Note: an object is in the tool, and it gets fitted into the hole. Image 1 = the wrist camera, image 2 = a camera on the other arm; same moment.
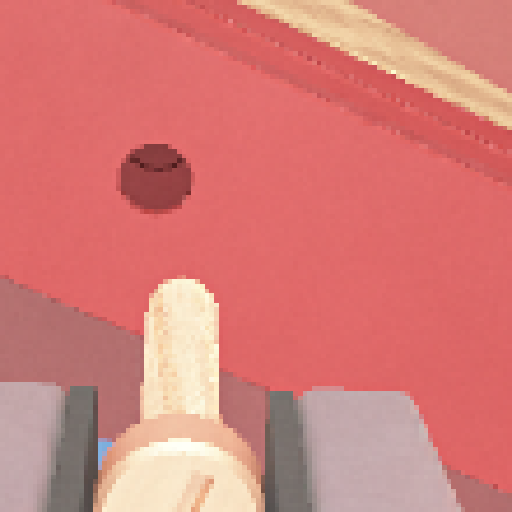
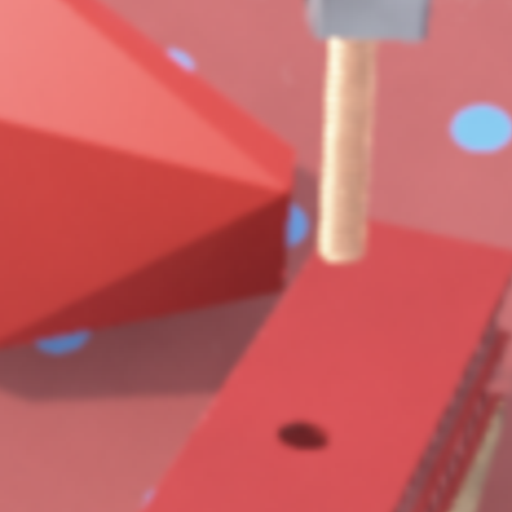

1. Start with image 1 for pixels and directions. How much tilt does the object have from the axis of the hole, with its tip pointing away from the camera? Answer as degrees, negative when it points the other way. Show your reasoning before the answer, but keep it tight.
If it were straight, the object would be seen about 22° from end-on
It's seen about 19° from end-on
Its back end leans 22 - 19 = 3° towards the camera, so its tip points away from the camera
Answer: 3
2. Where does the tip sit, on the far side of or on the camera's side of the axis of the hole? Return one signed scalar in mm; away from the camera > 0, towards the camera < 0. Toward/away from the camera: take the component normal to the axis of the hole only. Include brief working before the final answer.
Image 1: tip at (182, 308), hole at (155, 179)
Image 2: tip at (342, 252), hole at (304, 436)
Let g be the gap along the axis, d the offset away from image 1's camera, and s the offset to the right in image 1
s ≈ 2.8 mm
In image 1 it looks 10.9 mm out along the axis: 0.31 g + 0.95 d - 0.02 s = 10.9
In image 2 it looks 24.5 mm out along the axis: 0.85 g + 0.09 d + 0.51 s = 24.5
Solving: g = 26.9 mm, d = 2.8 mm
Answer: 2.8
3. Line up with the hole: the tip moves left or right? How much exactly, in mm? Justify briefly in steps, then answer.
Tip at (182, 308), hole at (155, 179)
Gap along the axis ≈ 26.7 mm
Pushed straight in, it lands at (182, 208)
Its miss has a component of 28.1 px right
Scale that way ≈ 10.03 px/mm
Offset = 28.1 / 10.03 = 2.8 mm
Answer: left, 2.8 mm
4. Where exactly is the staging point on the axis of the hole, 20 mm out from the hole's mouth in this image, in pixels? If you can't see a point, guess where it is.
(151, 249)
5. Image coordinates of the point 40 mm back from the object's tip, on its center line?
(179, 506)
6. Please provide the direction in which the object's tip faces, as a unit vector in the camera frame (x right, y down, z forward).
[-0.02, -0.38, 0.92]
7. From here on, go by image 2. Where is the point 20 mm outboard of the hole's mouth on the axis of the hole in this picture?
(318, 307)
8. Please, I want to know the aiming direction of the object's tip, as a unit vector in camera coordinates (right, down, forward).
[-0.04, 0.87, 0.50]
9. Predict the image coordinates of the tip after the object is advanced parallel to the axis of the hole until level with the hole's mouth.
(322, 425)
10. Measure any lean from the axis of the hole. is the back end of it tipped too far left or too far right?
left
